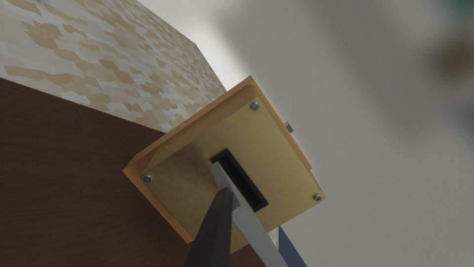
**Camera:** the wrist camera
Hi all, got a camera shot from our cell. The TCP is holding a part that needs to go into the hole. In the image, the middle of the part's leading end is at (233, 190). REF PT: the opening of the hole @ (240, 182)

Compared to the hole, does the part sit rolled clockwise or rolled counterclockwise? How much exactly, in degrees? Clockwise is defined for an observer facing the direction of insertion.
clockwise, 1 degree
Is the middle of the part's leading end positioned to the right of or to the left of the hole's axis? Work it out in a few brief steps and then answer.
Tip at (233, 190), hole at (240, 182)
Gap along the axis ≈ 22.9 mm
Pushed straight in, it lands at (233, 175)
Its miss has a component of 6.6 px left
Scale that way ≈ 1.31 px/mm
Offset = 6.6 / 1.31 = 5.0 mm
=> left
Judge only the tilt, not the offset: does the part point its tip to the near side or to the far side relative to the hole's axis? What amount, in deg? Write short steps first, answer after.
Tip at (233, 190)
50 mm back along its center line: (248, 219)
If it were straight, that would be at (233, 238)
The difference has a component of 17.2 px to the near side
At about 1.64 px/mm, that's 17.2 / 1.64 = 10.5 mm
Its back end leans asin(10.5 / 50) = 12° that way, so its tip points to the far side
=> far side, 12 degrees
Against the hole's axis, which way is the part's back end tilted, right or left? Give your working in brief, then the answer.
Tip at (233, 190)
50 mm back along its center line: (248, 219)
If it were straight, that would be at (233, 238)
The difference has a component of 15.6 px right
At about 1.93 px/mm, that's 15.6 / 1.93 = 8.1 mm
Its back end leans asin(8.1 / 50) = 9° that way, so its tip points left
=> right
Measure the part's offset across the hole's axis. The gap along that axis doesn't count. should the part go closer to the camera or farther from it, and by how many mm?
farther from the camera, 6.0 mm
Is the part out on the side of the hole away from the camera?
No
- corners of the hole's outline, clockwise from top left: (216, 161), (226, 155), (262, 203), (253, 208)
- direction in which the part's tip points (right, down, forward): [-0.17, -0.10, 0.98]
